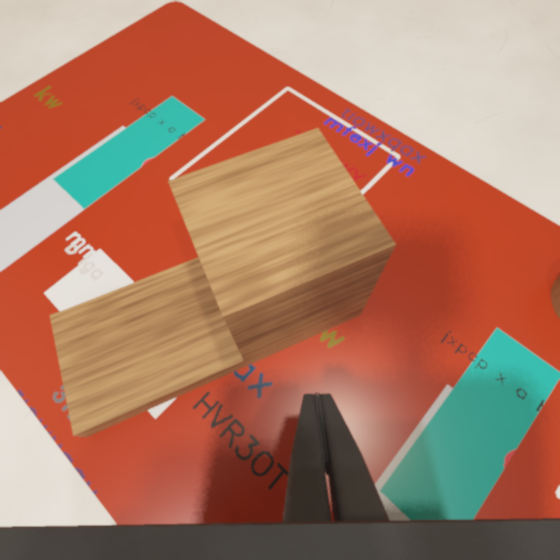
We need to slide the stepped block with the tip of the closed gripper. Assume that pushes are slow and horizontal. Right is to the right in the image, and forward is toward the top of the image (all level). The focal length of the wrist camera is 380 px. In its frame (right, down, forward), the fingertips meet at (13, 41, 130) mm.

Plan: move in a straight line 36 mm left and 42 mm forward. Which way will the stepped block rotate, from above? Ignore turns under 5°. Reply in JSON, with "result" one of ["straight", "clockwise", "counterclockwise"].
{"result": "clockwise"}

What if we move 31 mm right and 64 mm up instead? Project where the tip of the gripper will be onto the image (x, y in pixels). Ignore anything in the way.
(505, 350)

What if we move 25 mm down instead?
(312, 407)

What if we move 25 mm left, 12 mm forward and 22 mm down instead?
(250, 376)

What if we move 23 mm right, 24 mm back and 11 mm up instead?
(404, 480)
